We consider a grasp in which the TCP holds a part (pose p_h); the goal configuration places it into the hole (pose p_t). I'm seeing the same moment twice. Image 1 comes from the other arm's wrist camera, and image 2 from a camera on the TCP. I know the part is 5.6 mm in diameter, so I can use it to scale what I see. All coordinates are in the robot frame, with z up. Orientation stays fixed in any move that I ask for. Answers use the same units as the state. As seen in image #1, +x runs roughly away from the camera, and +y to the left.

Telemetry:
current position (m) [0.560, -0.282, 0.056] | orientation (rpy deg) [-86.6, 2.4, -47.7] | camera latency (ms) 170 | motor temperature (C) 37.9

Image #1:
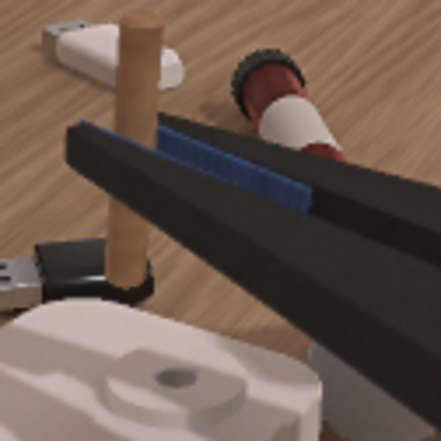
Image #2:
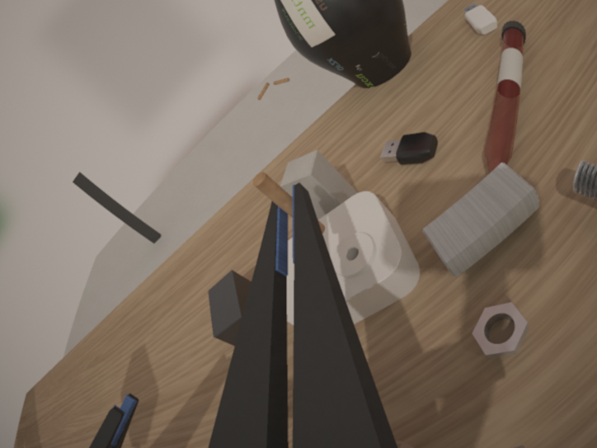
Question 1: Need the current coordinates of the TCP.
[0.560, -0.282, 0.056]

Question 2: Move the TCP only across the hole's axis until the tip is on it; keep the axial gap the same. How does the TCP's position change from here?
[0.000, -0.007, 0.000]
